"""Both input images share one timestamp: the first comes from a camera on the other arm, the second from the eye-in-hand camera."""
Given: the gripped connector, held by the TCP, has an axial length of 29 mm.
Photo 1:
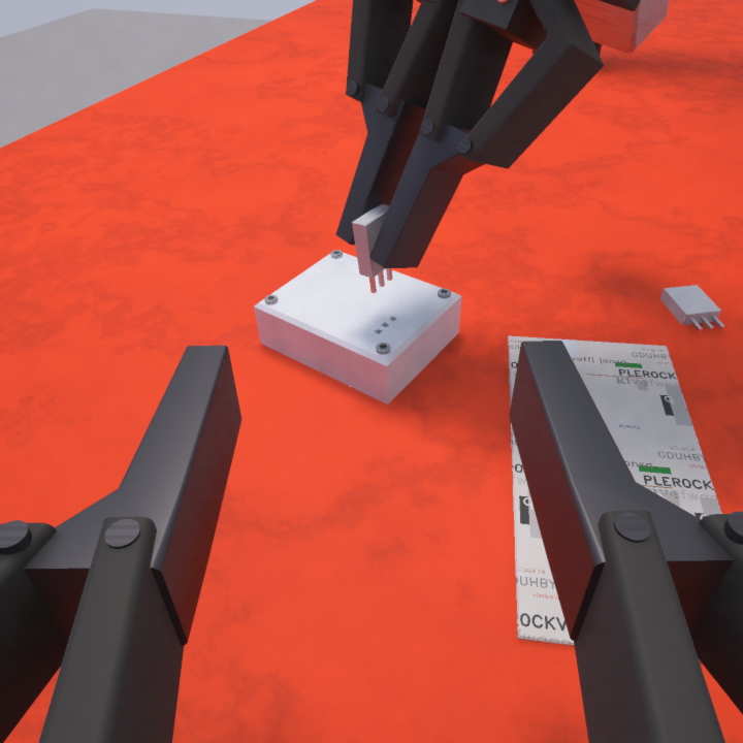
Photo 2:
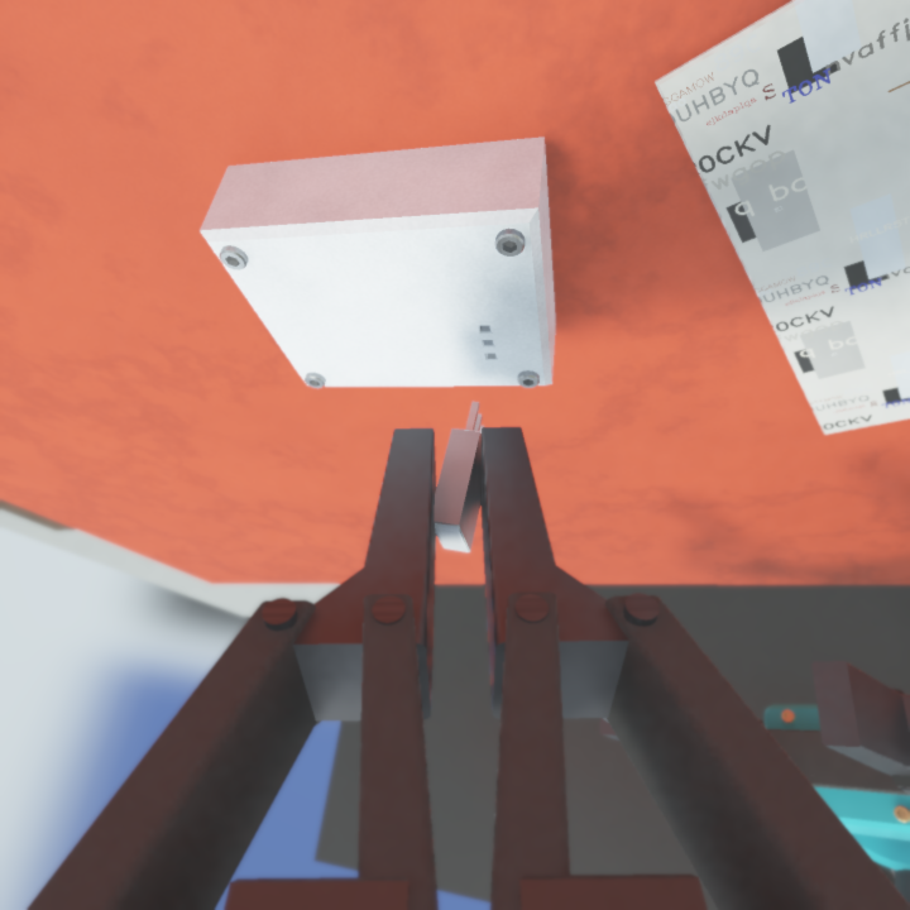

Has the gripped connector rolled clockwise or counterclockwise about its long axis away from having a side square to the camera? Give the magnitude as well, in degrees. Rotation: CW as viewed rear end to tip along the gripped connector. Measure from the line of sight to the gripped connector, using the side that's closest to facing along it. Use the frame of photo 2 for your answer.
Counterclockwise, 14°
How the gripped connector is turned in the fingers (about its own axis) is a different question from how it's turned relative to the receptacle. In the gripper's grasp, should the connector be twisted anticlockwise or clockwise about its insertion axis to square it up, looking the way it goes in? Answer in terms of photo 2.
Clockwise
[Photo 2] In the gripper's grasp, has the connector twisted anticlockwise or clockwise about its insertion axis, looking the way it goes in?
Anticlockwise
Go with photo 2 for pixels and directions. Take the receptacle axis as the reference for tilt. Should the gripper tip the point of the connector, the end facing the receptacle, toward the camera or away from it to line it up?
Away from it
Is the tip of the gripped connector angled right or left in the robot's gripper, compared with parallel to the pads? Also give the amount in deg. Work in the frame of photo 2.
Right, 13°
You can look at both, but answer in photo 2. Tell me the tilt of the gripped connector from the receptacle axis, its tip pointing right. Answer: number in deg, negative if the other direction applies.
+5
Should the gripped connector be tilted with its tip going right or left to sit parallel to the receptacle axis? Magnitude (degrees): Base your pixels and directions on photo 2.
Left, 5°
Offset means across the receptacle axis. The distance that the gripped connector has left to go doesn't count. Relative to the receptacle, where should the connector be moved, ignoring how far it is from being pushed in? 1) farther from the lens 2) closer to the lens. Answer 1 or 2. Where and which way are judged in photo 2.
2
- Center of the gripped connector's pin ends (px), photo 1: (382, 285)
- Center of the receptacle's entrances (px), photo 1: (385, 324)
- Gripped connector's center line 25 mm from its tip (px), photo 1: (374, 224)
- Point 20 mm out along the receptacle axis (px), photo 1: (384, 282)
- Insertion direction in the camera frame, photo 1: [0.03, 0.75, 0.66]
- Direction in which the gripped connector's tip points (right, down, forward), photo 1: [0.12, 0.78, 0.62]
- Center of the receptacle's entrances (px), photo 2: (488, 343)
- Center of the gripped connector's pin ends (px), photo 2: (478, 415)
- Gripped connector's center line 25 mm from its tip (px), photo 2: (454, 519)
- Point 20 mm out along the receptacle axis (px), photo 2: (479, 416)
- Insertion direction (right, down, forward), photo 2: [0.12, -0.88, 0.45]
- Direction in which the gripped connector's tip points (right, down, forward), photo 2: [0.22, -0.88, 0.42]
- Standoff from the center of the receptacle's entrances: 19.0 mm
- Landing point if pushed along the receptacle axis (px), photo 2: (487, 347)
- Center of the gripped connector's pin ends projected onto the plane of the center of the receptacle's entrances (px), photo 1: (382, 325)
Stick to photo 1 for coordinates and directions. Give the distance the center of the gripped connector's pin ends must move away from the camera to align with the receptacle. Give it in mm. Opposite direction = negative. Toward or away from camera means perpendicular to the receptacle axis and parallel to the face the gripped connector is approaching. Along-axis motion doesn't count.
+0.9
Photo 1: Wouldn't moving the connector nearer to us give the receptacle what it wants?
No
